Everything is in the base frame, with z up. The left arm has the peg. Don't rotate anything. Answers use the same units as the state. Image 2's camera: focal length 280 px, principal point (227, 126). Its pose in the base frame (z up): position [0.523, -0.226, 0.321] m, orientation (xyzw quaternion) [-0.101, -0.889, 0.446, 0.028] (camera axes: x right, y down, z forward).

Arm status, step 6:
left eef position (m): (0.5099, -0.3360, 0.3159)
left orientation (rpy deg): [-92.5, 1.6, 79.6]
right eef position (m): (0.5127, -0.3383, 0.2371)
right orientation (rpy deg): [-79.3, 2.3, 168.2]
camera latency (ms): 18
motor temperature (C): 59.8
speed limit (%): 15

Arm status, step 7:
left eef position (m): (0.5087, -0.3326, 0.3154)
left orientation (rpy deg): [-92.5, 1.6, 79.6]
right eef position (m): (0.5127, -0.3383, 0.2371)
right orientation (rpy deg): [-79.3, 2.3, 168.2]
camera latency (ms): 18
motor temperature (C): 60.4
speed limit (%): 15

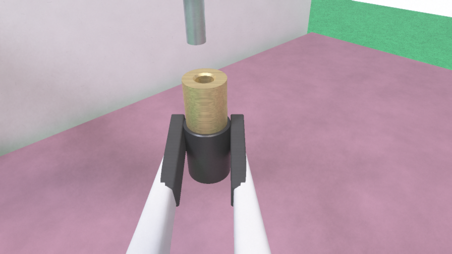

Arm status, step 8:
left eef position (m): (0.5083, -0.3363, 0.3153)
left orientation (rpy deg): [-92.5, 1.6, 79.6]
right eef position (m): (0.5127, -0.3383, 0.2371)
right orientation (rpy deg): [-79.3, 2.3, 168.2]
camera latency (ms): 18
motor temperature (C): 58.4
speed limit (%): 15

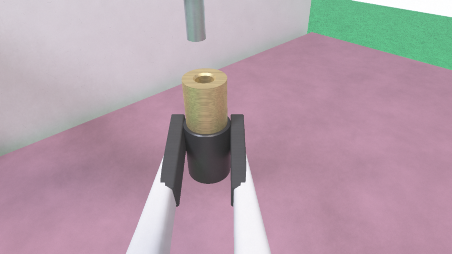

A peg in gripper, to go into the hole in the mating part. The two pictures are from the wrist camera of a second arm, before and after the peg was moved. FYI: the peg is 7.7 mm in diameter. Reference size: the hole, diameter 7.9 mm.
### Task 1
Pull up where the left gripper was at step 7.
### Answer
(0.5087, -0.3326, 0.3154)

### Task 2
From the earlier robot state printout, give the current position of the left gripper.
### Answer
(0.5083, -0.3363, 0.3153)
